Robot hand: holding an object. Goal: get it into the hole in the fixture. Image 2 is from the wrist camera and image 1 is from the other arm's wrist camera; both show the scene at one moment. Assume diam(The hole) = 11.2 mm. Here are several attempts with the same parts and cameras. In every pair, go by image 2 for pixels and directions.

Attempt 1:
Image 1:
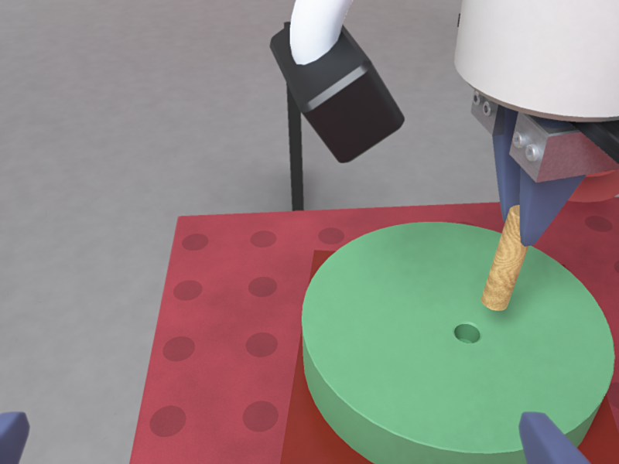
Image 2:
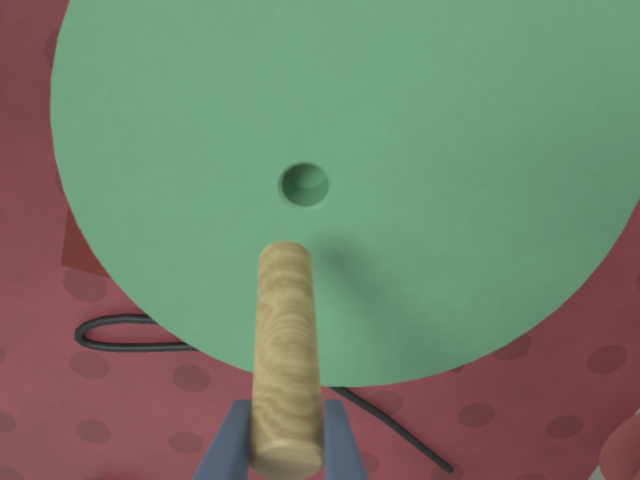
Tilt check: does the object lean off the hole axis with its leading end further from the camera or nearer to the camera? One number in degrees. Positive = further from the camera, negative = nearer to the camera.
-6
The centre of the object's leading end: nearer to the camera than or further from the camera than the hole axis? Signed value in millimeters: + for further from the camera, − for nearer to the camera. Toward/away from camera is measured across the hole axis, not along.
7.1
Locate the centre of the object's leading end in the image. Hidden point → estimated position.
[285, 259]
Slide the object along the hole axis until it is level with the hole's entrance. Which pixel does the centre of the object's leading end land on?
[290, 213]

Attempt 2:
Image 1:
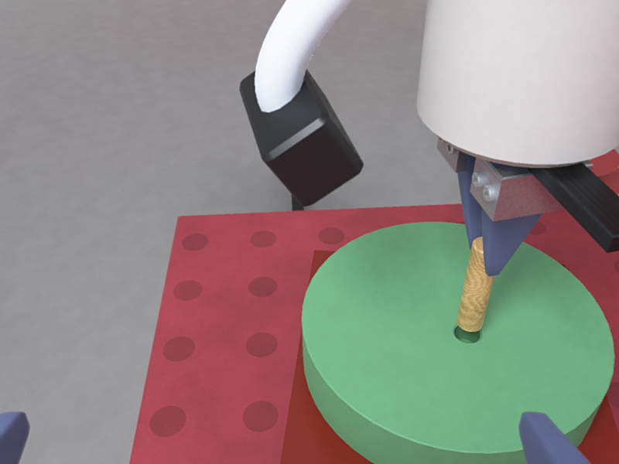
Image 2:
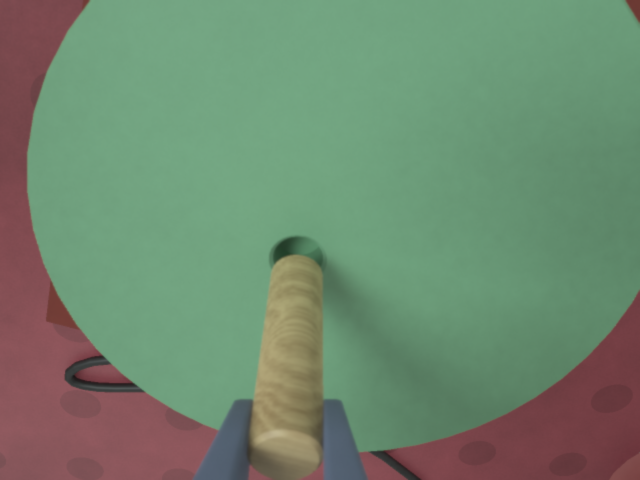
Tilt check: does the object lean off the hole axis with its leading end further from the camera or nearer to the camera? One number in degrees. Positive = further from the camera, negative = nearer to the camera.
0
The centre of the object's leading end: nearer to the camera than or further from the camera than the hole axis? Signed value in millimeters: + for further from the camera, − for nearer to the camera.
0.0
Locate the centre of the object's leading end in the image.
[296, 274]
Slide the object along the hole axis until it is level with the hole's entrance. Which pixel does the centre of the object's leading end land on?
[297, 260]

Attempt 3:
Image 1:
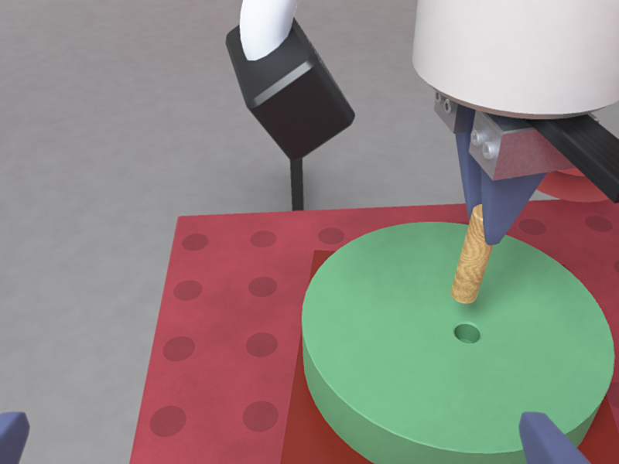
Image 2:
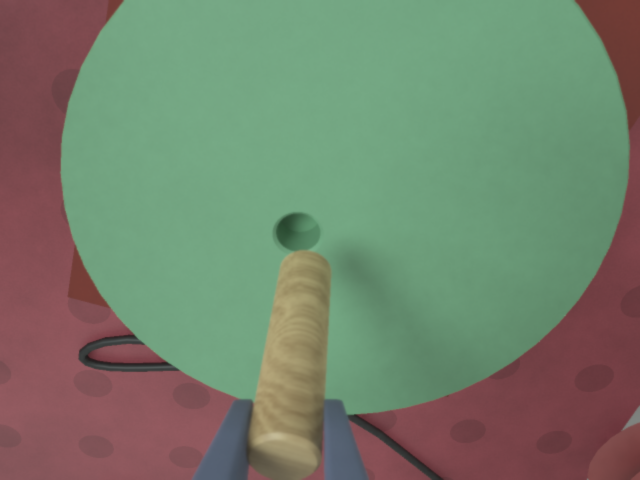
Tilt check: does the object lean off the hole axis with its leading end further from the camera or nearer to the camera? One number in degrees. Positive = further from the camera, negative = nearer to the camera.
-2
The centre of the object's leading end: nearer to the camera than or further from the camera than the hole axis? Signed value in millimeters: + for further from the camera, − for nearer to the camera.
-4.3
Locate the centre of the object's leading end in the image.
[305, 269]
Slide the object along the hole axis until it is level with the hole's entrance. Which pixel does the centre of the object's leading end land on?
[307, 219]

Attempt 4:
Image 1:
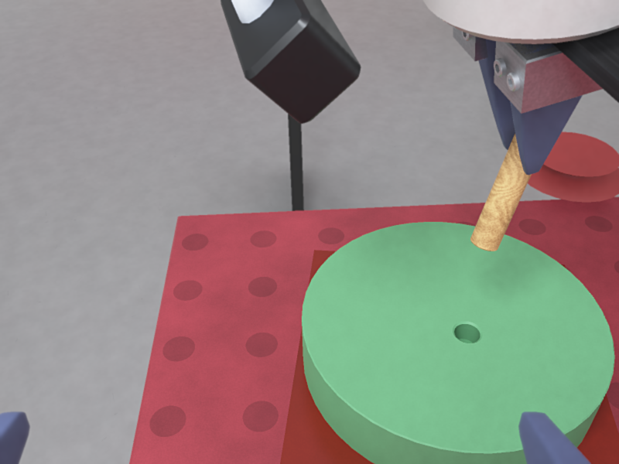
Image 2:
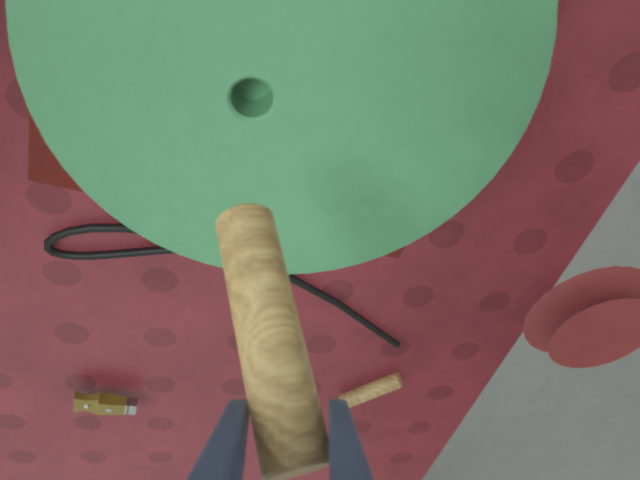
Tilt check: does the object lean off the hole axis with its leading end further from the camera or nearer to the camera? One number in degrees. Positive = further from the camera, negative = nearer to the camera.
-18
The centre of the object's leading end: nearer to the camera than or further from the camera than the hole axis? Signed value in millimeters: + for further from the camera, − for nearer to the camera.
-2.1
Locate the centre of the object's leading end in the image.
[244, 218]
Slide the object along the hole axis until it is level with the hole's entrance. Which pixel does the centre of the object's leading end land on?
[247, 92]

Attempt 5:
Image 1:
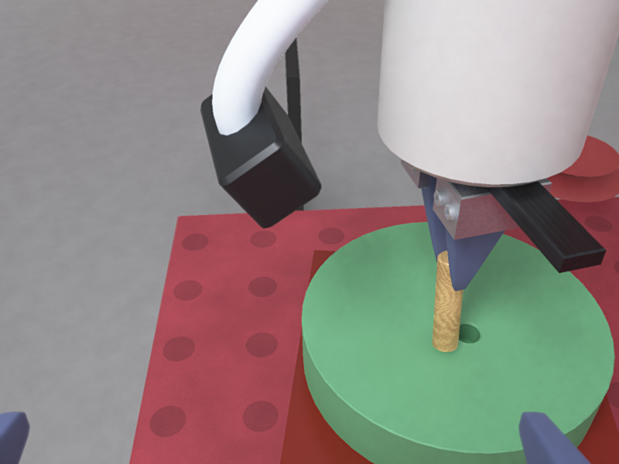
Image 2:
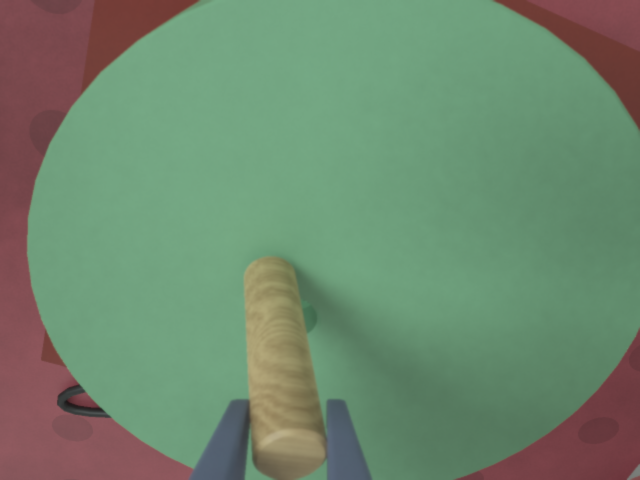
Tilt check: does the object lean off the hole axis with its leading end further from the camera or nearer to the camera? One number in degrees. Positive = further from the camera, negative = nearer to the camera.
1
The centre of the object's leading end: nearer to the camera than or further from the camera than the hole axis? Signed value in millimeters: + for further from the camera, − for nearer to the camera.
-12.2
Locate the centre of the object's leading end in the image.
[269, 276]
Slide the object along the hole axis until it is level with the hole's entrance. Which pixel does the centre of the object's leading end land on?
[269, 274]
